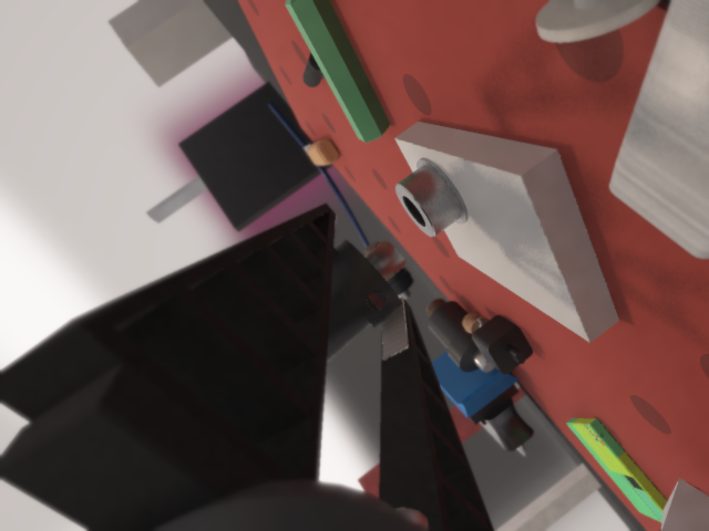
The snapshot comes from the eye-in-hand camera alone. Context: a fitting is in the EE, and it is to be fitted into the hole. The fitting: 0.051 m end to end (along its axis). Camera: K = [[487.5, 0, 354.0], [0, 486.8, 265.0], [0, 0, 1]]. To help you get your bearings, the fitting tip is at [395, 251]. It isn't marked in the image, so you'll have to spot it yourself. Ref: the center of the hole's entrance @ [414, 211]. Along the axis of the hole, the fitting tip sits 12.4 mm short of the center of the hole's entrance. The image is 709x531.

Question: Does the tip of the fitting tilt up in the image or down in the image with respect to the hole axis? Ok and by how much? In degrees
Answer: up, 6°
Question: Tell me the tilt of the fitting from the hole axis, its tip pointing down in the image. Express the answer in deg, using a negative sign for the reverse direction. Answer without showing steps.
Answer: -6
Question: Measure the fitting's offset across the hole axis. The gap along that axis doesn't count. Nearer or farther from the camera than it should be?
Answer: nearer
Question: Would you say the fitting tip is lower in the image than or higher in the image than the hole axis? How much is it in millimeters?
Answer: lower, 6.5 mm
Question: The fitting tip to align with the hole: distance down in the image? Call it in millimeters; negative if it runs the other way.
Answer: -6.5
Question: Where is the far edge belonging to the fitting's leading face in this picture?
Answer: [393, 252]
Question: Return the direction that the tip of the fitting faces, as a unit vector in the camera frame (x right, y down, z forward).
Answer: [0.75, -0.66, 0.06]
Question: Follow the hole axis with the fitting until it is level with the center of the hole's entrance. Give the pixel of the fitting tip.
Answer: [429, 227]
